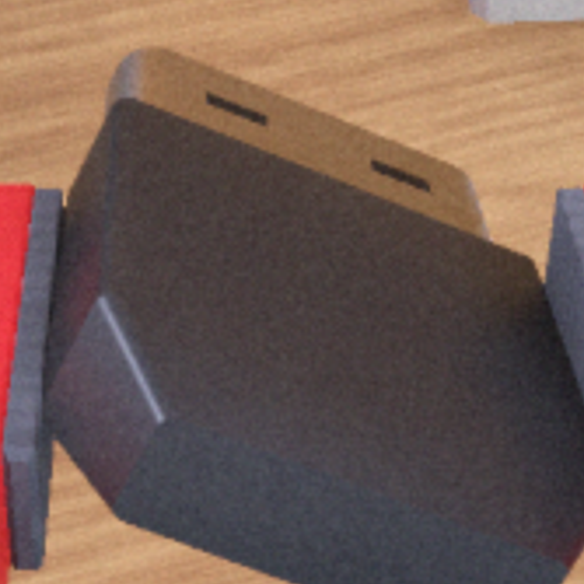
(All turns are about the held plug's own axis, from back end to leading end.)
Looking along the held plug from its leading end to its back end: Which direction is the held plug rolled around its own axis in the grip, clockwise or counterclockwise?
Counterclockwise
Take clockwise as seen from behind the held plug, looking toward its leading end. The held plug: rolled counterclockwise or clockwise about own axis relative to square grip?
Clockwise
